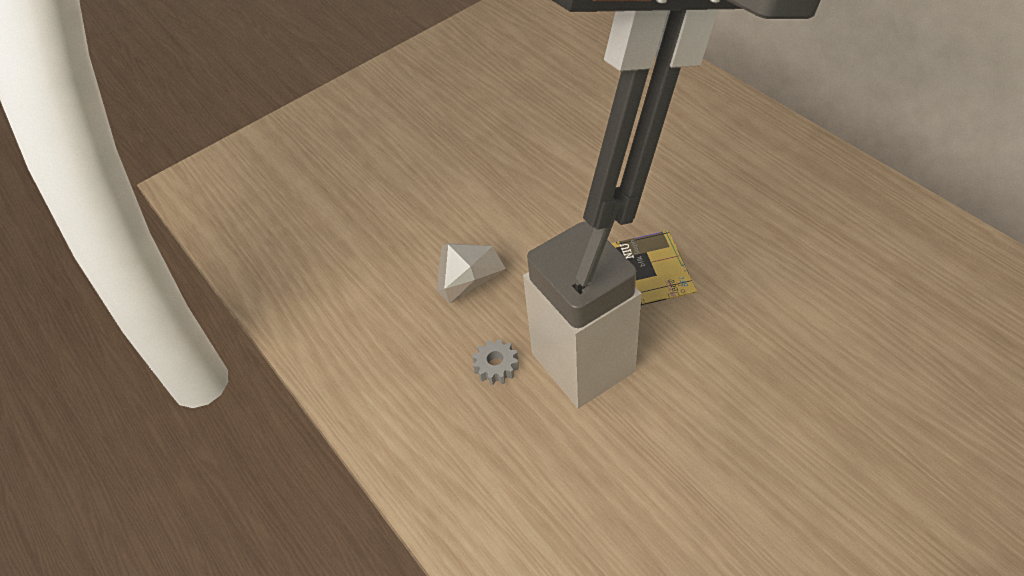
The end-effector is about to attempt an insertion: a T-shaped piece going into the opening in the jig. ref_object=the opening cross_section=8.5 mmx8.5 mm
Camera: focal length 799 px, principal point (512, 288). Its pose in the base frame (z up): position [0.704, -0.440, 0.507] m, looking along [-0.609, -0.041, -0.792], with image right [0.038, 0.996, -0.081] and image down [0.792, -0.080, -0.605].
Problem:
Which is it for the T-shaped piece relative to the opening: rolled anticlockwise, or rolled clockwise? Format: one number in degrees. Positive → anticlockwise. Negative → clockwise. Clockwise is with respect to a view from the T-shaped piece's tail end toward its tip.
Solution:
-4
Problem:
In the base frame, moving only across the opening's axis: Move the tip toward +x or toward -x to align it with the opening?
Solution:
-x
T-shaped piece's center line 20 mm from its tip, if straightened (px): (583, 260)
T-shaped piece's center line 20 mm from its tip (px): (593, 256)
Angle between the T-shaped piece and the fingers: 6 degrees
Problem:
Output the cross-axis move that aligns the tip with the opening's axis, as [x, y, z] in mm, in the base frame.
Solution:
[-2.5, -1.4, 0.0]
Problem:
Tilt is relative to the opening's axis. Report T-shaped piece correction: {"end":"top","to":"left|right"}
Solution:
{"end":"top","to":"left"}
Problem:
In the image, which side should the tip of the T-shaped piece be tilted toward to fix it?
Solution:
Right
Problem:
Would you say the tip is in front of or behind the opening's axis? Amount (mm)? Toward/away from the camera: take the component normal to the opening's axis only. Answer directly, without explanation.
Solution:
2 mm in front
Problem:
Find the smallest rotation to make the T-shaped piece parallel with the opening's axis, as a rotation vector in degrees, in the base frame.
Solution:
[18, 11, 0]
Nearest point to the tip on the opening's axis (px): (581, 278)
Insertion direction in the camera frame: [0.08, 0.61, 0.79]
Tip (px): (584, 281)
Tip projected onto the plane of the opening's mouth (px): (584, 289)
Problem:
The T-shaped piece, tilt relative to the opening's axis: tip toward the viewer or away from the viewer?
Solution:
Toward
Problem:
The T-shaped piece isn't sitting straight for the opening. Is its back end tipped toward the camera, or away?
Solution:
Away
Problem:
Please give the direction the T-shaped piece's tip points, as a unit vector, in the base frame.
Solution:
[0.18, -0.31, -0.93]
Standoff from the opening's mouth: 8 mm
